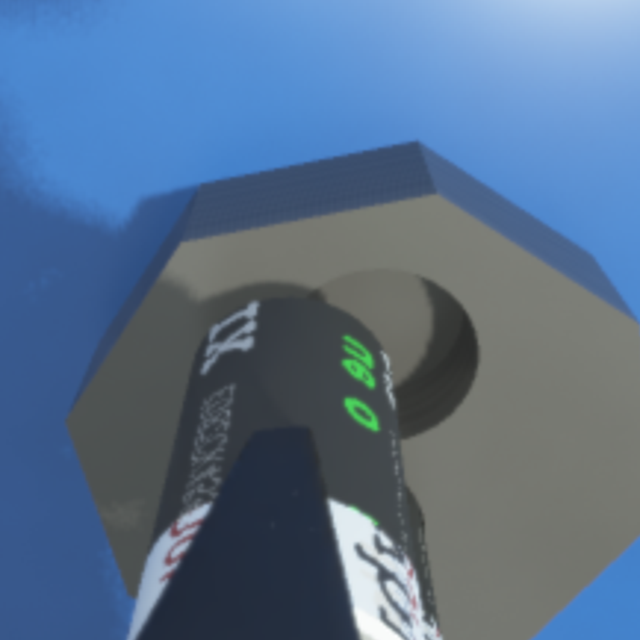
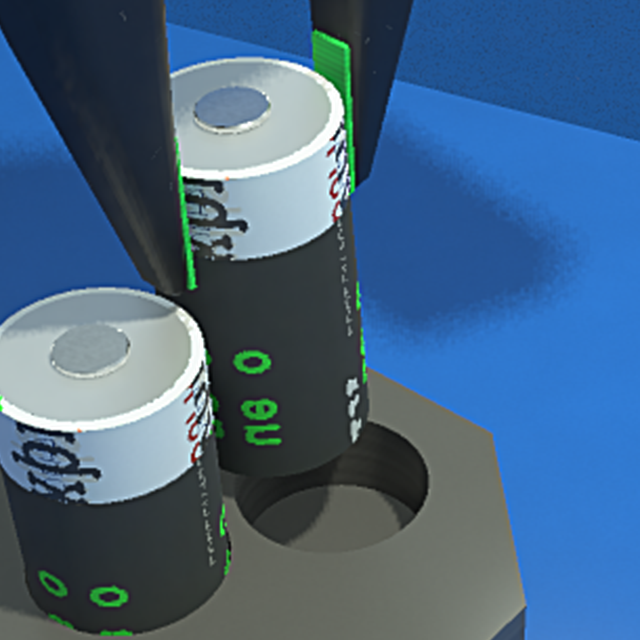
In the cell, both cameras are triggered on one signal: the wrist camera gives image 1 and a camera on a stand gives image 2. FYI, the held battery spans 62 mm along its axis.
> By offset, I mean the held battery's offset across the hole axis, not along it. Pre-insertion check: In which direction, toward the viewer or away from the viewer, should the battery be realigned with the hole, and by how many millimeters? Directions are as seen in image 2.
Toward the viewer, 11.7 mm
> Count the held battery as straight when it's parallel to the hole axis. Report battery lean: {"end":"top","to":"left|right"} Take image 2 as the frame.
{"end":"top","to":"left"}
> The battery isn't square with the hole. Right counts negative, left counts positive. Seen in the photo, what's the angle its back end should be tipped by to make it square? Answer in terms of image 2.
-2.2°
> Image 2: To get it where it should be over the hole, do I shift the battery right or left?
right
